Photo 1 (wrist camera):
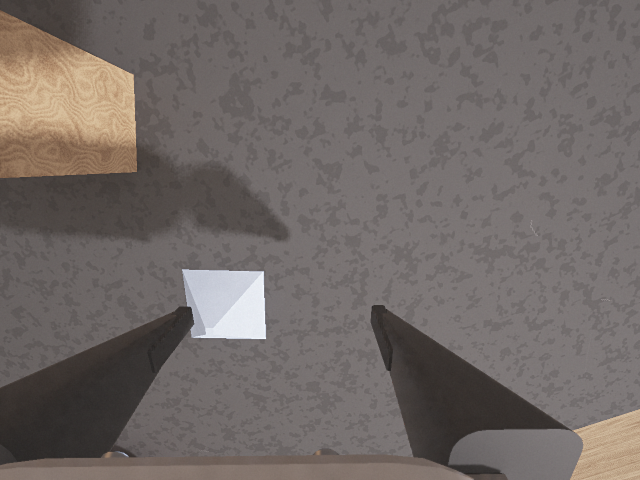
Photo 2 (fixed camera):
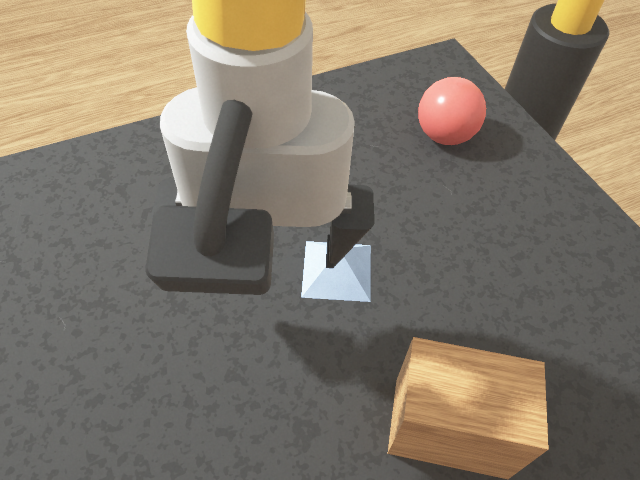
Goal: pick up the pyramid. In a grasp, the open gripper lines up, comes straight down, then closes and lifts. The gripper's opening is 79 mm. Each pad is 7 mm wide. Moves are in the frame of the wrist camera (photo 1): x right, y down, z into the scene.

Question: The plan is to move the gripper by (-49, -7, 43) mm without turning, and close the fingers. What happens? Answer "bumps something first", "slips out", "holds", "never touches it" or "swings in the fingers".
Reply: never touches it
